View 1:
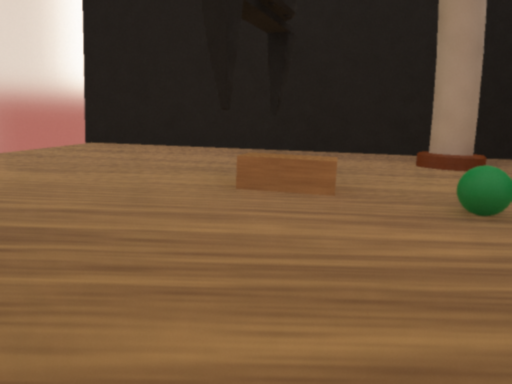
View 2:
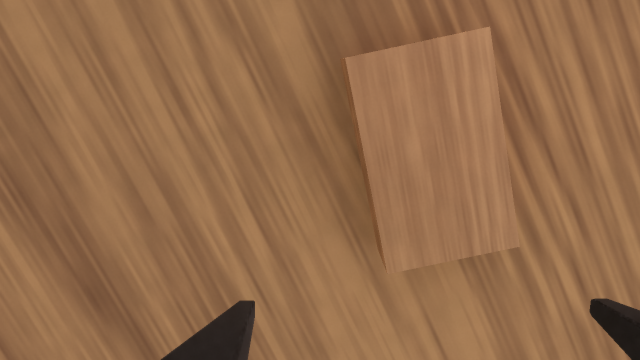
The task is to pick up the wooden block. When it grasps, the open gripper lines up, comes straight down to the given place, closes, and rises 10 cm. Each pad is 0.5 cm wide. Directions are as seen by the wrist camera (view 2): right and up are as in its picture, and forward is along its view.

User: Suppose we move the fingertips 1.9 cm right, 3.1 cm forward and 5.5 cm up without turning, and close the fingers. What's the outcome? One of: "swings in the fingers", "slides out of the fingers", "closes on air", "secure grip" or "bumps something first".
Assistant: secure grip

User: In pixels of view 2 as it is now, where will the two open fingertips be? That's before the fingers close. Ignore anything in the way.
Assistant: (321, 121) and (597, 122)

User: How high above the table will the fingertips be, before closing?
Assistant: 1.6 cm

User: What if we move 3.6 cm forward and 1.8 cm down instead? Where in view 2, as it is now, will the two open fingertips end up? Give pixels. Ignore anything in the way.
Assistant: (267, 333) and (537, 331)

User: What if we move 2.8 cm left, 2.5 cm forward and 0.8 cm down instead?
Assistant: (178, 311) and (465, 310)

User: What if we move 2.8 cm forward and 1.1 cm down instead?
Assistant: (265, 319) and (547, 317)

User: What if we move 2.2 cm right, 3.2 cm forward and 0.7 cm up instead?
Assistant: (332, 264) and (606, 263)
